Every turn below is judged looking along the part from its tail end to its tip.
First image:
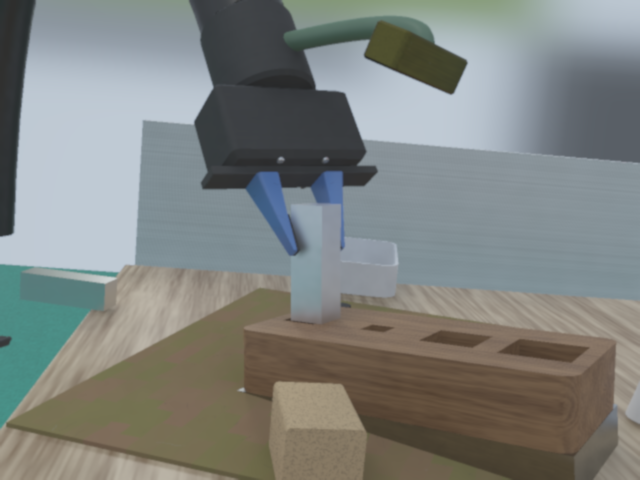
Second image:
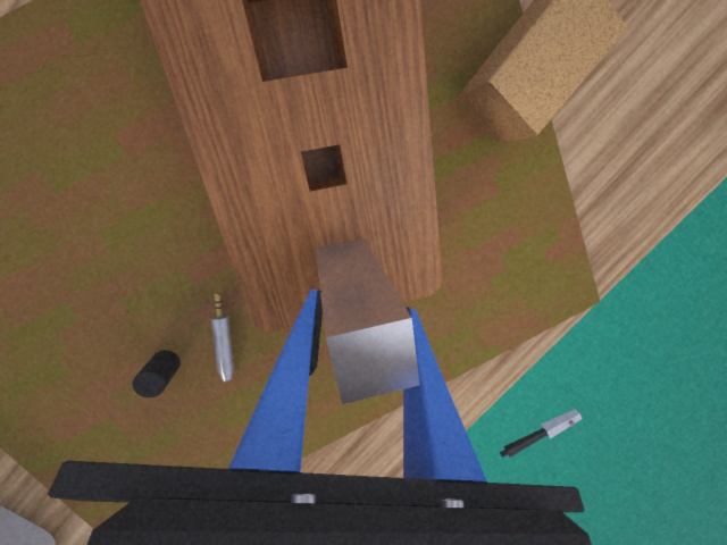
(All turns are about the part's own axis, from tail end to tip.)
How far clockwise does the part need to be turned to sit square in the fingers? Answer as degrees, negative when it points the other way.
26
